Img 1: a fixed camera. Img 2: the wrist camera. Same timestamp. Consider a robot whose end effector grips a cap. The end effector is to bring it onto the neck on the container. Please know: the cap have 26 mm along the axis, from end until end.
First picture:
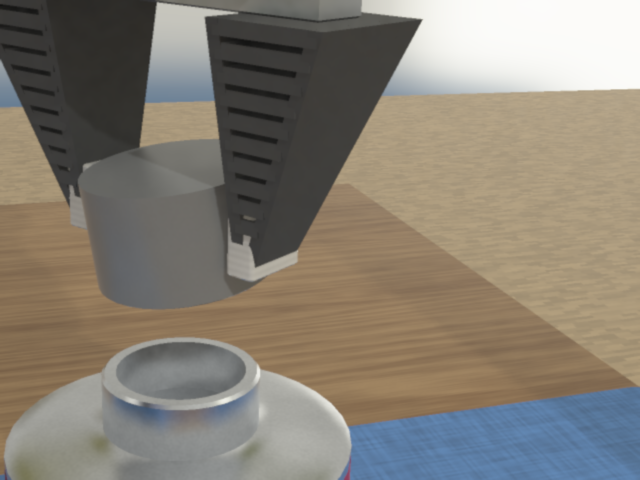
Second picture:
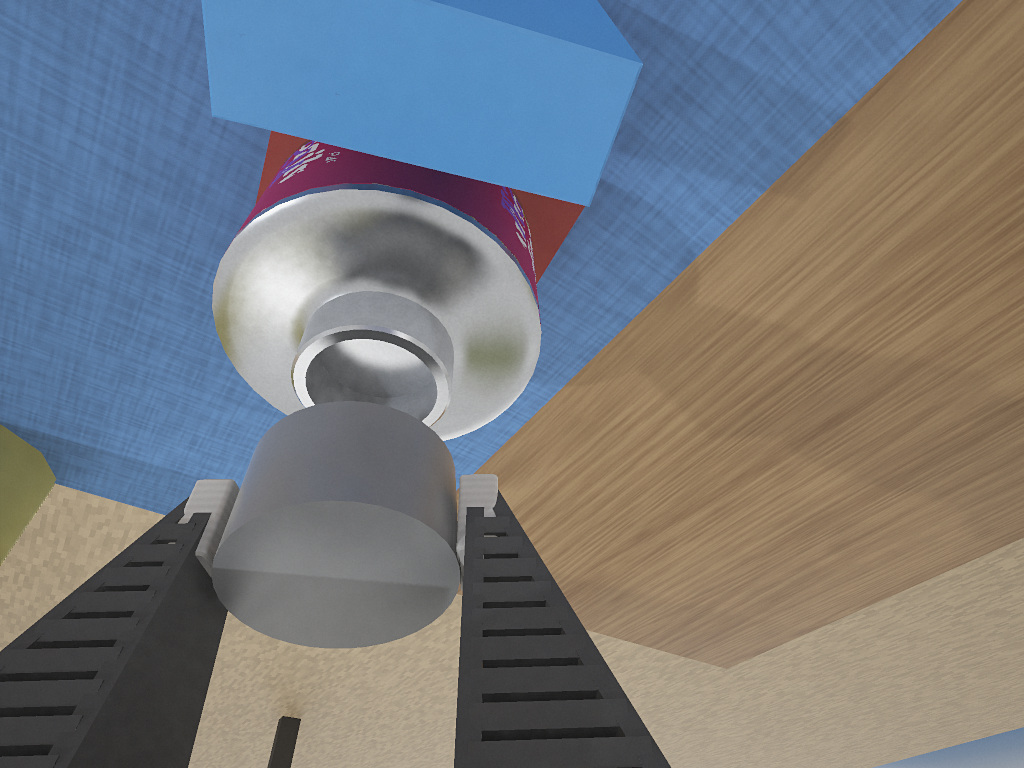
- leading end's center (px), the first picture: (188, 270)
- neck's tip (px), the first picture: (181, 369)
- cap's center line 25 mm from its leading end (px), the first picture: (172, 171)
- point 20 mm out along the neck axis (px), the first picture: (181, 293)
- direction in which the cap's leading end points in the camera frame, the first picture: [0.10, 0.92, 0.37]
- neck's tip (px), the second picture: (372, 389)
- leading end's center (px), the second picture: (356, 478)
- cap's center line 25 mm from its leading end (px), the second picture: (341, 577)
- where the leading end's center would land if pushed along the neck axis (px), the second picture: (373, 396)
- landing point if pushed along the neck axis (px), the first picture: (187, 365)

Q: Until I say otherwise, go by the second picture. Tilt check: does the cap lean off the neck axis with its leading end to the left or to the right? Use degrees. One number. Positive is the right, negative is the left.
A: -2

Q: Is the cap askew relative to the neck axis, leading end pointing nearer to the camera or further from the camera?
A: further

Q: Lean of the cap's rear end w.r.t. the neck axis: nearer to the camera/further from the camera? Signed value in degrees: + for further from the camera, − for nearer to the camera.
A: -8

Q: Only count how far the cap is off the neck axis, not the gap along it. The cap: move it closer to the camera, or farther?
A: Closer

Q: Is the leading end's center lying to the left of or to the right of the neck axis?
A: right

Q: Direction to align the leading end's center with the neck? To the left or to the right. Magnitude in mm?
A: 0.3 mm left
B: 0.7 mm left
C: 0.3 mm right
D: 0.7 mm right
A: B

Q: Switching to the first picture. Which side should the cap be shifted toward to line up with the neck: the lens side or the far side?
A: the lens side

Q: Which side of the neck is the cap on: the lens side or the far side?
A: the far side

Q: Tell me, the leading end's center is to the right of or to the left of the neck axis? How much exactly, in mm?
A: right, 1.6 mm

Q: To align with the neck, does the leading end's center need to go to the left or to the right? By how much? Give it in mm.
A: left, 1.6 mm
